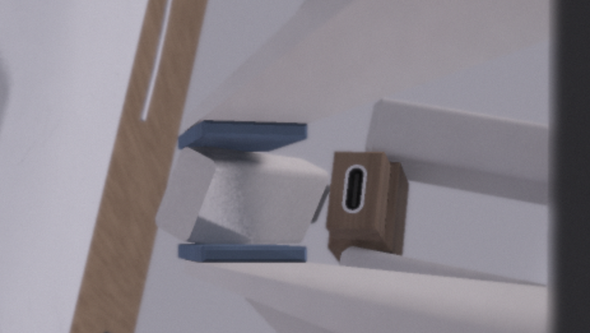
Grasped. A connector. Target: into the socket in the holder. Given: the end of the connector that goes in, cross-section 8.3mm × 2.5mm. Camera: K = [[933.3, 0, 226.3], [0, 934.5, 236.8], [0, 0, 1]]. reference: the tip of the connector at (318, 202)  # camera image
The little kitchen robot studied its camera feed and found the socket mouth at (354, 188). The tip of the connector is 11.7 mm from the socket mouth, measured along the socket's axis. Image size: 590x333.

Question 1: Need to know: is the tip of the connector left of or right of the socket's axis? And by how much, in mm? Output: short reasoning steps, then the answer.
Tip at (318, 202), socket at (354, 188)
Gap along the axis ≈ 11.7 mm
Pushed straight in, it lands at (332, 222)
Its miss has a component of 23.5 px left
Scale that way ≈ 5.11 px/mm
Offset = 23.5 / 5.11 = 4.6 mm
Answer: left, 4.6 mm

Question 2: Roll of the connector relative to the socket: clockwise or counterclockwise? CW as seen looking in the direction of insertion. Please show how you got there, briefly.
Across its tip, its midline runs from (310, 223) to (327, 182)
Matched to the socket, that would run from (318, 225) to (318, 180)
So it's rolled about 25° clockwise
Answer: clockwise

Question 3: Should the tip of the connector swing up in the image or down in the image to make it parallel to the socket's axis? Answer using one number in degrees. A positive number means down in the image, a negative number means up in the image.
15

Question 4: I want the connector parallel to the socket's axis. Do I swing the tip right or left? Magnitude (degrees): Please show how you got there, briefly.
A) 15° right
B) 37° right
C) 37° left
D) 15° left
Tip at (318, 202)
30 mm back along its center line: (228, 197)
If it were straight, that would be at (273, 138)
The difference has a component of 49.7 px left
At about 6.24 px/mm, that's 49.7 / 6.24 = 8.0 mm
Its back end leans asin(8.0 / 30) = 15° that way, so its tip points right
Answer: D

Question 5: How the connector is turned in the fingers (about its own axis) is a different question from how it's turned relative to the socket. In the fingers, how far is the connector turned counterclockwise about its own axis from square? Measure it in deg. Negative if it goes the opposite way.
-25

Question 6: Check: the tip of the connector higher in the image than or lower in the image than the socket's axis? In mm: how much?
lower, 6.4 mm

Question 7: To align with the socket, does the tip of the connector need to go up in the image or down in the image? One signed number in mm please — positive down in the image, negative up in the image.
-6.4

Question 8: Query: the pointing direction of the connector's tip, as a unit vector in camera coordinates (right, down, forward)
[0.55, 0.00, 0.84]

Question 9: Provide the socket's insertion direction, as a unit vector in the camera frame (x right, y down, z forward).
[0.32, 0.30, 0.90]

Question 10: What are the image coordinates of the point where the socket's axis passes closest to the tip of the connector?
(342, 167)
